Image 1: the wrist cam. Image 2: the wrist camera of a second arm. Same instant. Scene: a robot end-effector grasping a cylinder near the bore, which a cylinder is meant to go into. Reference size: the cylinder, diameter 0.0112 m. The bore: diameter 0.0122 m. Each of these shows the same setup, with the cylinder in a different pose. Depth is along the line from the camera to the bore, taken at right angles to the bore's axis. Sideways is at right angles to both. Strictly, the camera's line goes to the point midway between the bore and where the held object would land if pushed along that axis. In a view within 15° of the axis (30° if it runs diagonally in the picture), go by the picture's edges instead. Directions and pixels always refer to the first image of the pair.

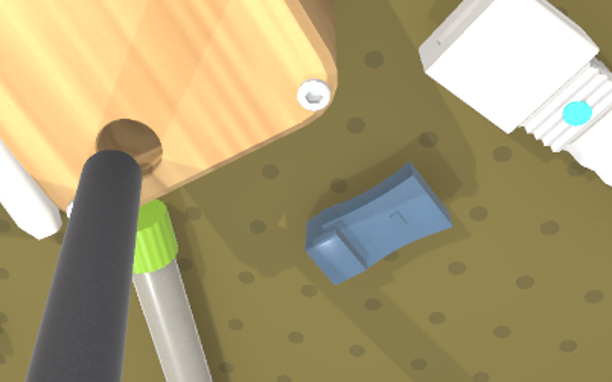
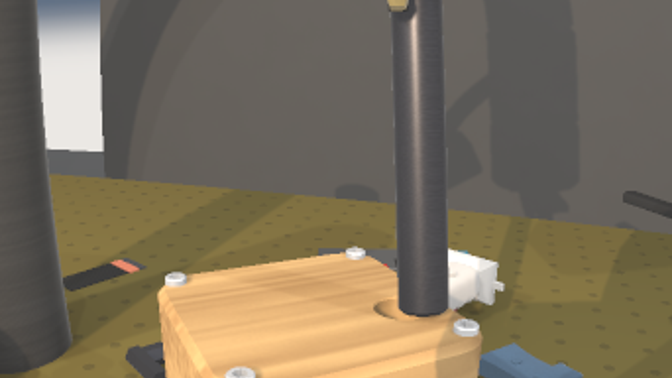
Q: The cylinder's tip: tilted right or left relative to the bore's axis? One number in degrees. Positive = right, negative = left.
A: -6.7

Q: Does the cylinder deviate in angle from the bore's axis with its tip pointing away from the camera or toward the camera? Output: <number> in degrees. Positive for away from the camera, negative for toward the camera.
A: 8.2

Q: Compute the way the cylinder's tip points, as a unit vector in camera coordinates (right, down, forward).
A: [-0.01, -0.39, 0.92]

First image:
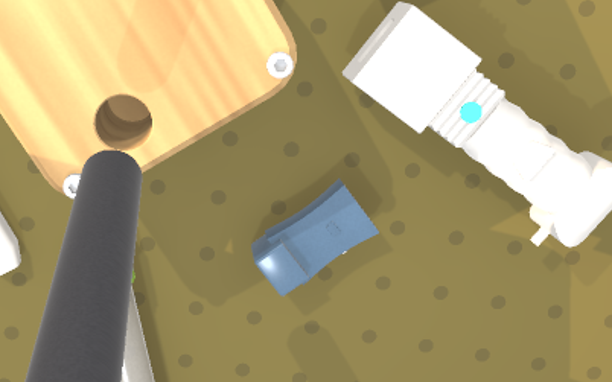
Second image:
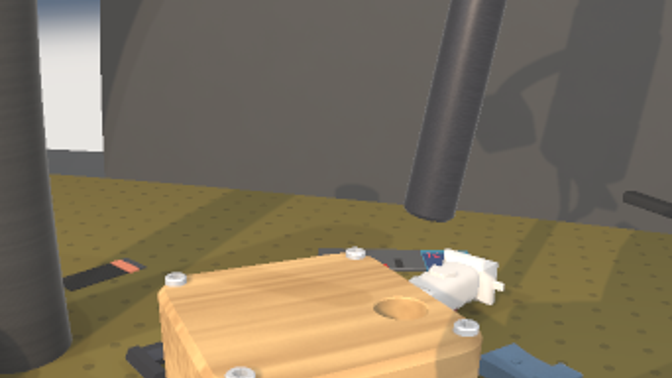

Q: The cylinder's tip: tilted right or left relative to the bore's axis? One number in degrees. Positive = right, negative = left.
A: -0.1

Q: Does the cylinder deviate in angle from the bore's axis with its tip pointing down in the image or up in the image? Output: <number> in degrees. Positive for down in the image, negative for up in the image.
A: -9.5

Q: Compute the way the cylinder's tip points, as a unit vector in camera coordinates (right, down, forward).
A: [-0.01, -0.39, 0.92]

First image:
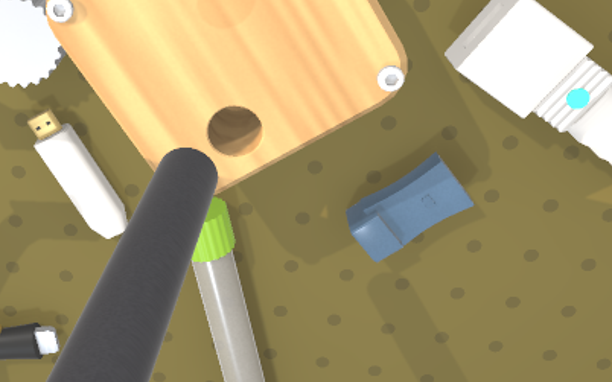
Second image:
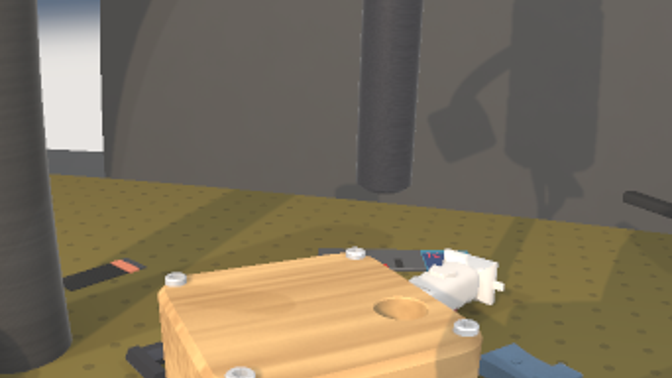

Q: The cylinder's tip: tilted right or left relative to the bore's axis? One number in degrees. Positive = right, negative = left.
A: 7.3

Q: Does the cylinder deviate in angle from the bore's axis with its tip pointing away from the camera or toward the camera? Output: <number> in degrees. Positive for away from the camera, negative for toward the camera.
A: -1.1

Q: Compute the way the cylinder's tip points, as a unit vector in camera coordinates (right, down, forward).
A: [0.20, -0.40, 0.90]

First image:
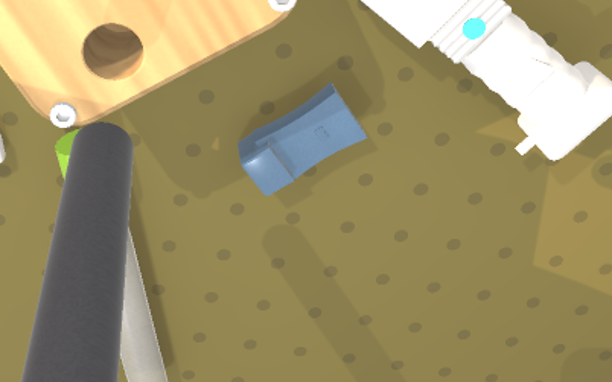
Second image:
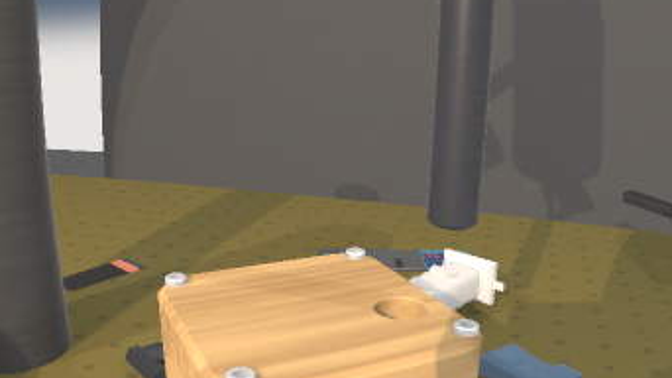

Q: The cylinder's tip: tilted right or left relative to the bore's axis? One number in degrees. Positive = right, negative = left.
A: 0.0

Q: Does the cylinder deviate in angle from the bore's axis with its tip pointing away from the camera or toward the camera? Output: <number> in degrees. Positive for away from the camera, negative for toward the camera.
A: 0.0

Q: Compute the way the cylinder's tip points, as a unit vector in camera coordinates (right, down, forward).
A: [-0.03, -0.47, 0.88]

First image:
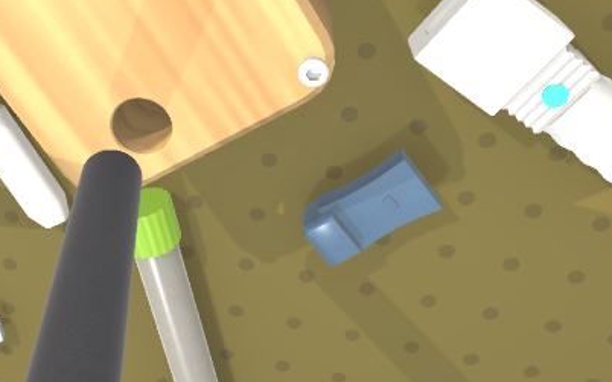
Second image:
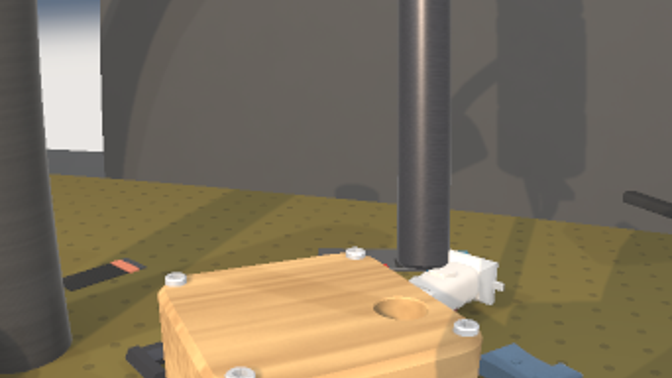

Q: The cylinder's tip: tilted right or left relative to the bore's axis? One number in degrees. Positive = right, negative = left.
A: -6.6

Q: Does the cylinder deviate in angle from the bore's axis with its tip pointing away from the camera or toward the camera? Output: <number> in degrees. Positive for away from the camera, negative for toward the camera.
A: 6.3

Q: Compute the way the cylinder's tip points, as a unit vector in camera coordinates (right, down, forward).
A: [-0.01, -0.39, 0.92]

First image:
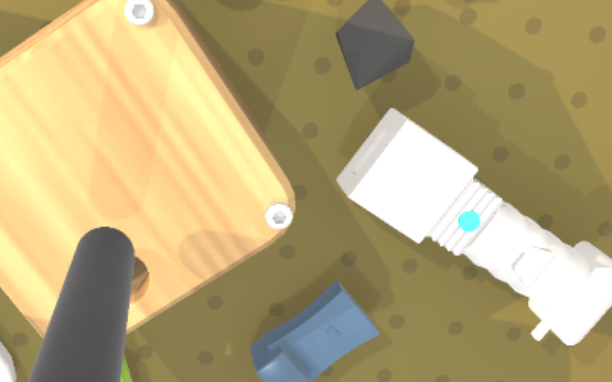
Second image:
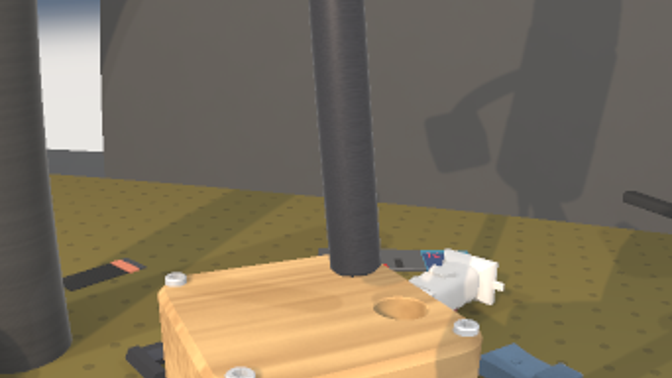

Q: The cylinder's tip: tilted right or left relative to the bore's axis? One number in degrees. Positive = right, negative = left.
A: 1.7

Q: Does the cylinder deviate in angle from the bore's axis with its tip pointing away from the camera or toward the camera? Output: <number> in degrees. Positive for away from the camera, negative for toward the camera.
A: 5.8

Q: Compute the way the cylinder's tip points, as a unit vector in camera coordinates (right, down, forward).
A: [-0.03, -0.16, 0.99]
